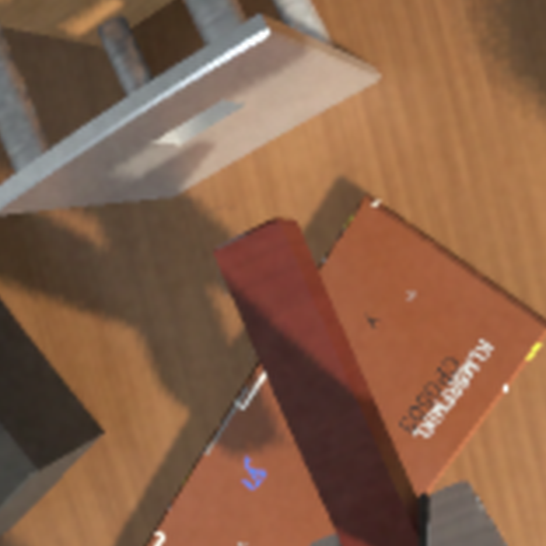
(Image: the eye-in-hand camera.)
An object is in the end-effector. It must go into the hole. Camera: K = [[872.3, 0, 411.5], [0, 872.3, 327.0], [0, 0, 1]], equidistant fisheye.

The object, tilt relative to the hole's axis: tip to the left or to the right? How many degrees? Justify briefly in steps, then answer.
Tip at [253, 231]
30 mm back along its center line: [356, 468]
If it were straight, that would be at [369, 460]
The difference has a component of 14.7 px to the left
At about 8.52 px/mm, that's 14.7 / 8.52 = 1.7 mm
Its back end leans asin(1.7 / 30) = 3° that way, so its tip points to the right
Answer: Right, 3 degrees

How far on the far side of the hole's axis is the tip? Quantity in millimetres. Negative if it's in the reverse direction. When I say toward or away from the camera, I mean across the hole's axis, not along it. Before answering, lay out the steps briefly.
Tip at [253, 231], hole at [200, 123]
Gap along the axis ≈ 14.4 mm
Pushed straight in, it lands at [201, 123]
Its miss has a component of 0.6 px further from the camera
Scale that way ≈ 1.98 px/mm
Offset = 0.6 / 1.98 = 0.3 mm
Answer: 0.3
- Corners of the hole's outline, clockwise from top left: [151, 143], [222, 100], [247, 104], [180, 144]
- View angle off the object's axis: 82 degrees
